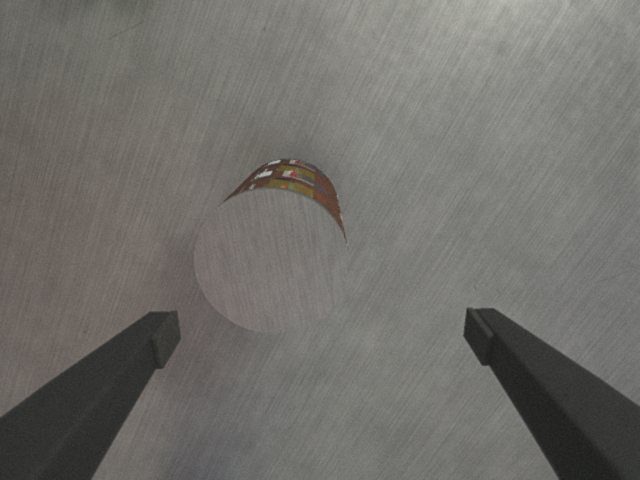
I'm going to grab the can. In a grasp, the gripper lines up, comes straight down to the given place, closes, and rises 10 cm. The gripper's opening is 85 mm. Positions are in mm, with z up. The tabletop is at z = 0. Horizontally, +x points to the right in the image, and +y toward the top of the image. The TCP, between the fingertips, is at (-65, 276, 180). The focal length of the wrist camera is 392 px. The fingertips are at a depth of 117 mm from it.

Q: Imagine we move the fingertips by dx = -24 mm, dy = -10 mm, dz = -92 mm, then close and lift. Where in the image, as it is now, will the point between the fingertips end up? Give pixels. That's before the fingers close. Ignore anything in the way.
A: (276, 250)

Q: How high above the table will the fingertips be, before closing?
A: 88 mm

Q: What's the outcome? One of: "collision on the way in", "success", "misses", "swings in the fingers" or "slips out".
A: success

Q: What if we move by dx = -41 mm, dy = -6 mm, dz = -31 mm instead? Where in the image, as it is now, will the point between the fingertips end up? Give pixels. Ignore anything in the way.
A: (212, 293)

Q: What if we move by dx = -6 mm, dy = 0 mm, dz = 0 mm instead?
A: (303, 322)

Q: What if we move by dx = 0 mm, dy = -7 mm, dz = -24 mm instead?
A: (321, 304)

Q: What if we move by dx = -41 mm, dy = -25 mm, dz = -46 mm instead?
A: (226, 319)
